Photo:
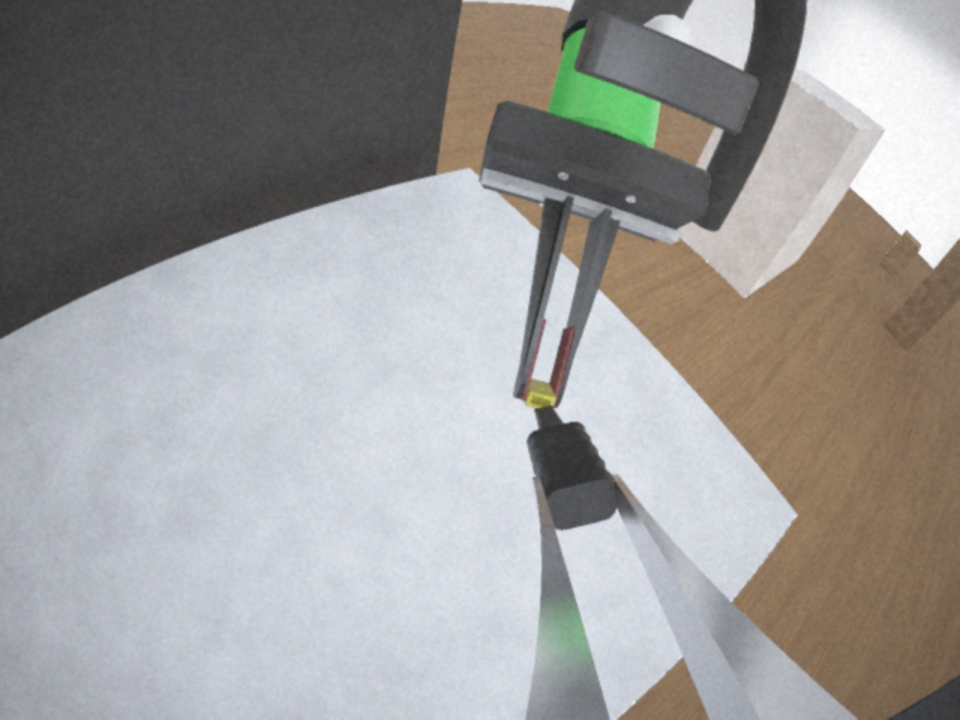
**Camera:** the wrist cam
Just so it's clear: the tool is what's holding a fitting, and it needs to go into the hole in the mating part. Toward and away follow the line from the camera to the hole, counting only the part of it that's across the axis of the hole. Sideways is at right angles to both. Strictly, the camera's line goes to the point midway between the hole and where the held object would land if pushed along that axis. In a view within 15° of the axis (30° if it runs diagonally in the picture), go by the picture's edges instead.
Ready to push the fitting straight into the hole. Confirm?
Not yet. Turn the fitting 28° clockwise, as seen from its rear end. Move the fitting 1.4 mm toward the camera. Then slide it straight in.
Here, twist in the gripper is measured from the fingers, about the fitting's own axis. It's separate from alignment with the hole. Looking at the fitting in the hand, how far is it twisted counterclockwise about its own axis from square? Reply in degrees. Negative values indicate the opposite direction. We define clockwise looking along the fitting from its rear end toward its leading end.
13
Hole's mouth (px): [540, 402]
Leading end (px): [543, 410]
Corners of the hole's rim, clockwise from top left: [532, 396], [550, 400], [548, 408], [530, 403]
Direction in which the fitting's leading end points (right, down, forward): [-0.03, -0.27, 0.96]
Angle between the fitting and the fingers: 2°
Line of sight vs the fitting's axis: 23°
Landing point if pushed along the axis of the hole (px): [541, 404]
